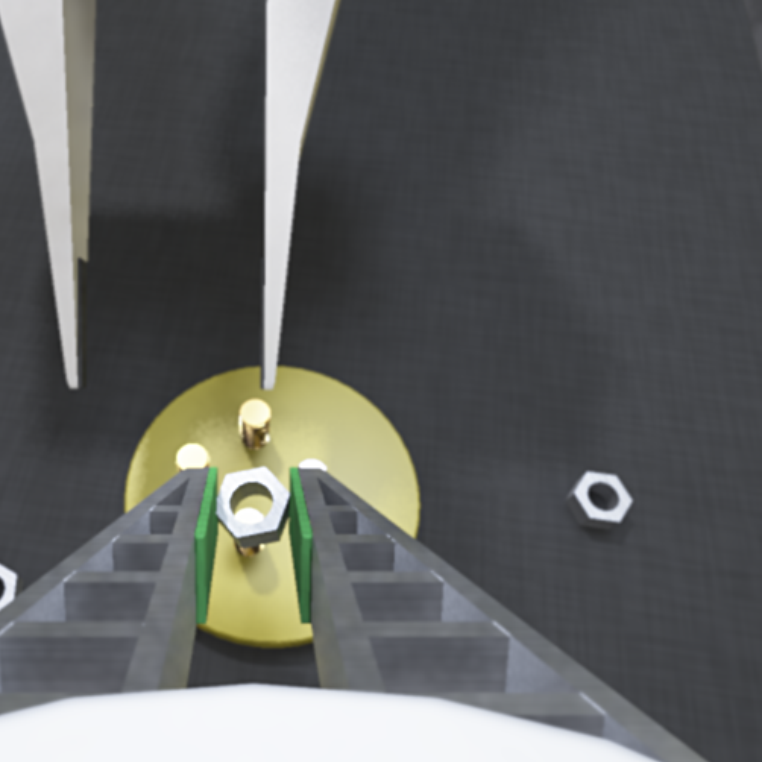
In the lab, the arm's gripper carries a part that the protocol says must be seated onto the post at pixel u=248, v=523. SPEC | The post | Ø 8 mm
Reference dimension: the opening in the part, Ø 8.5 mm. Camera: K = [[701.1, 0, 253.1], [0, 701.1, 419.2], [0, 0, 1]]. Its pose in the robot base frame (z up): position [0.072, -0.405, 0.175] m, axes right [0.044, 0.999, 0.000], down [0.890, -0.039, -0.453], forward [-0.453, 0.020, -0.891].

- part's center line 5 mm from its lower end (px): (252, 505)
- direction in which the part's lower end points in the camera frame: [0.13, 0.50, 0.86]
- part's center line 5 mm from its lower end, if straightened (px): (255, 506)
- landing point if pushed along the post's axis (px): (255, 555)
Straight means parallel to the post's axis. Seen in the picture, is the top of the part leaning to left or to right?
left
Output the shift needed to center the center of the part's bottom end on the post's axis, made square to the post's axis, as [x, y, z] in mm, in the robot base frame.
[-7.8, -1.3, 0.0]
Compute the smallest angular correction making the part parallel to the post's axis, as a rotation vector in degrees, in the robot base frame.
[-7, 4, 0]
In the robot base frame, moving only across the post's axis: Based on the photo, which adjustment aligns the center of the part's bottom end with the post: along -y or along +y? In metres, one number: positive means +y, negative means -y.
-0.001
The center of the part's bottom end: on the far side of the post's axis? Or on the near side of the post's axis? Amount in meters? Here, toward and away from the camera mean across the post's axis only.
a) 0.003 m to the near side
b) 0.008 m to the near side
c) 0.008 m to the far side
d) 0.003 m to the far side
b
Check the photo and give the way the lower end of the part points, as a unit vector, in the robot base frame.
[0.06, 0.13, -0.99]
